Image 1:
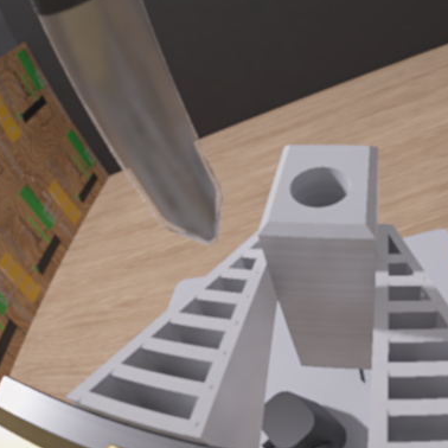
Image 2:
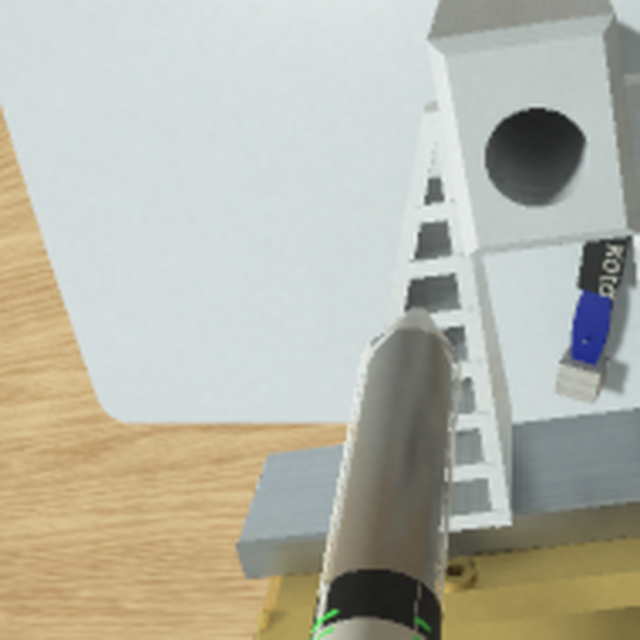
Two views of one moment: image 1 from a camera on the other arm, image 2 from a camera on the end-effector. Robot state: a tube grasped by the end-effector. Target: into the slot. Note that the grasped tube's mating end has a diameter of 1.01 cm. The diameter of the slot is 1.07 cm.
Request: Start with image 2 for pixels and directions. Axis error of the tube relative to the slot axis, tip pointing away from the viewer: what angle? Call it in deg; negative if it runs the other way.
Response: -10

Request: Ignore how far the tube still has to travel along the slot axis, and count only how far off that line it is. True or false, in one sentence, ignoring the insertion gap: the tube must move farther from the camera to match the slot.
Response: False, it must not move farther from the camera.

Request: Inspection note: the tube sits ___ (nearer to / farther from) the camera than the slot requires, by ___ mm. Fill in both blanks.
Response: Farther from, 17.9 mm
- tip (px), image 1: [211, 237]
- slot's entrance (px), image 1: [320, 186]
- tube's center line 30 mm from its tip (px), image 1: [123, 80]
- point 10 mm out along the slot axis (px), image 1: [314, 139]
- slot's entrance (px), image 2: [537, 158]
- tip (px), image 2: [417, 317]
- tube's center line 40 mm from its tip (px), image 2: [380, 601]
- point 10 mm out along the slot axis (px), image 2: [539, 190]
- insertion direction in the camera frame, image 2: [0.03, -0.51, 0.86]
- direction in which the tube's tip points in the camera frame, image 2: [0.04, -0.65, 0.76]
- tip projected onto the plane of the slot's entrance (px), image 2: [419, 309]
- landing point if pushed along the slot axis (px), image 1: [214, 246]

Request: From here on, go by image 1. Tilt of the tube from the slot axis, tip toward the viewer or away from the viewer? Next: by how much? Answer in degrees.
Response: away, 8°

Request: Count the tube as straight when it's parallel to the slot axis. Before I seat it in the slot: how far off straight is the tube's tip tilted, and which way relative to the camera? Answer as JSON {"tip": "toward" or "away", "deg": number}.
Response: {"tip": "away", "deg": 8}

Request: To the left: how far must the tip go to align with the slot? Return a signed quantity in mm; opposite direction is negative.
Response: -19.3
